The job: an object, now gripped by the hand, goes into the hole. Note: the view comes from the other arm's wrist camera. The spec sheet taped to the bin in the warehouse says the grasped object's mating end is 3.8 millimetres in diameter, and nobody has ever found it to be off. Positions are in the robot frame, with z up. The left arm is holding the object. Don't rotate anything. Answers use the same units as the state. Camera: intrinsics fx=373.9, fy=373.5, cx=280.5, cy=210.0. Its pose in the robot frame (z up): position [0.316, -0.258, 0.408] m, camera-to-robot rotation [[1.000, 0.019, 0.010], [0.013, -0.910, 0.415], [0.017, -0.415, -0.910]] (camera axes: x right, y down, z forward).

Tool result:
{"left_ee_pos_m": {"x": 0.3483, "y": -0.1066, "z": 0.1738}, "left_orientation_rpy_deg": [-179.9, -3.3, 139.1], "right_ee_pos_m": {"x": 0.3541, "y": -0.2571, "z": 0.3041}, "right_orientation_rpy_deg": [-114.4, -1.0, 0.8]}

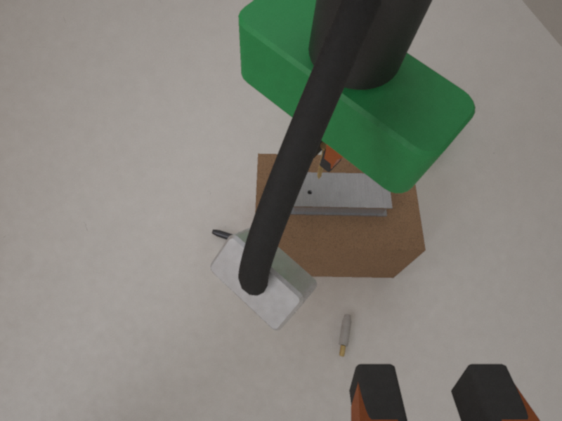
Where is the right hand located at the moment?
{"x": 0.3541, "y": -0.2571, "z": 0.3041}
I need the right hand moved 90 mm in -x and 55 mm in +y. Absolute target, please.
{"x": 0.2641, "y": -0.2021, "z": 0.3041}
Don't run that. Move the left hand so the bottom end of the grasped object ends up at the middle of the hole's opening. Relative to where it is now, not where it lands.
{"x": -0.0049, "y": 0.0006, "z": -0.0251}
